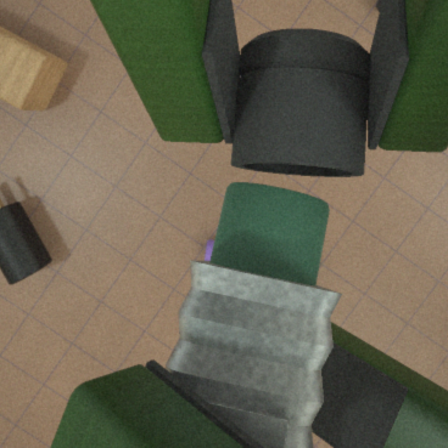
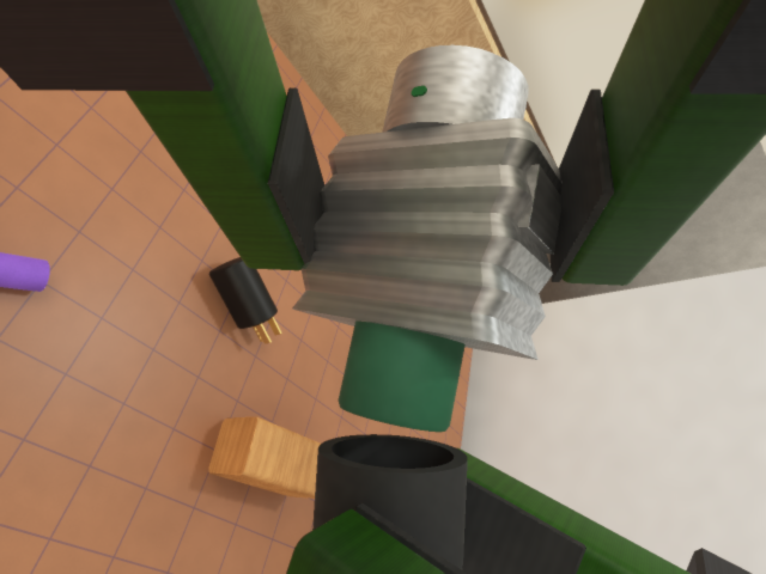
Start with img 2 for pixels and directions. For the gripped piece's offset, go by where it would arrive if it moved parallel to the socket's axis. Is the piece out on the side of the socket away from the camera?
Yes
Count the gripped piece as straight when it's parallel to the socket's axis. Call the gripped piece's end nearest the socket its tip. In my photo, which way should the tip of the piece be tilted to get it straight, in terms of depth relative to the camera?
Away from the camera
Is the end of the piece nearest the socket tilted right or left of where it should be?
left
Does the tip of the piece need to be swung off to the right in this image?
Yes.
